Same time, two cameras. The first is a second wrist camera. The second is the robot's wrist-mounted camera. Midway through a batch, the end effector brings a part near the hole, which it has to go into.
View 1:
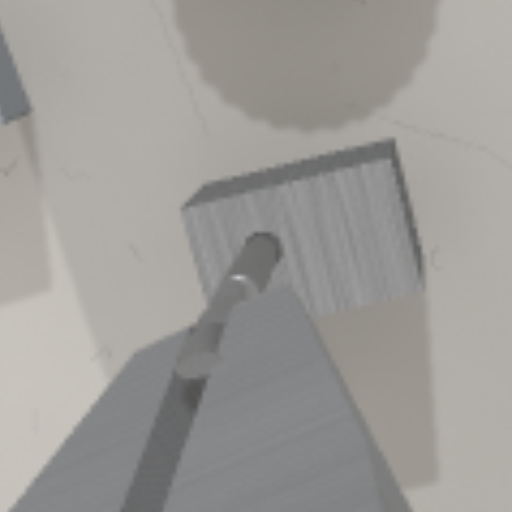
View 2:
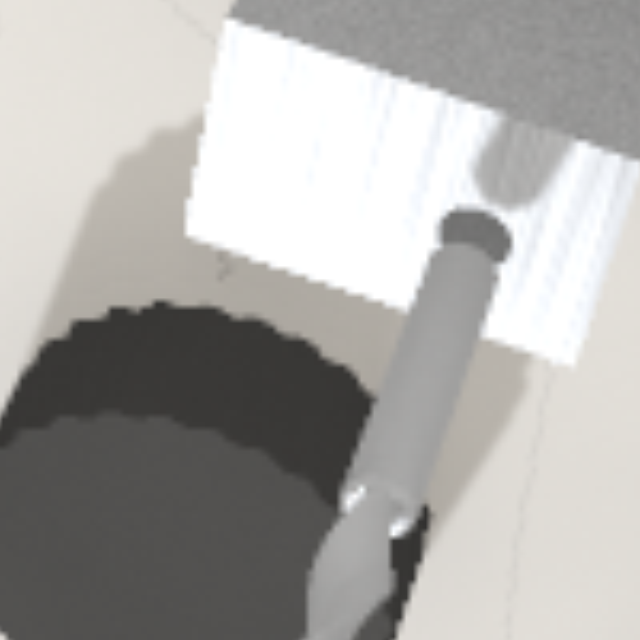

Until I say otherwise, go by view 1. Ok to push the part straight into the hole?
Yes. It's lined up and straight, so push it straight in.

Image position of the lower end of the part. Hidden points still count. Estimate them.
(260, 255)

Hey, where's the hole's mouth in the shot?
(262, 250)

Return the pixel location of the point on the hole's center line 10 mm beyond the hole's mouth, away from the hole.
(254, 265)

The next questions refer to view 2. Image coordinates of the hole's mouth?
(474, 238)

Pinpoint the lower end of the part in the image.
(464, 268)

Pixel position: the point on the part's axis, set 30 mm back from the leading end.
(358, 563)

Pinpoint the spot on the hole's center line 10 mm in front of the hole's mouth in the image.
(442, 327)

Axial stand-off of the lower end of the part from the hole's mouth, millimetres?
3.3 mm

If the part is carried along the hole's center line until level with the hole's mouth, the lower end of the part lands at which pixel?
(474, 239)

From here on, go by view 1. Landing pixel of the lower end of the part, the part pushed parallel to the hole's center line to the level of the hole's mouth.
(262, 250)
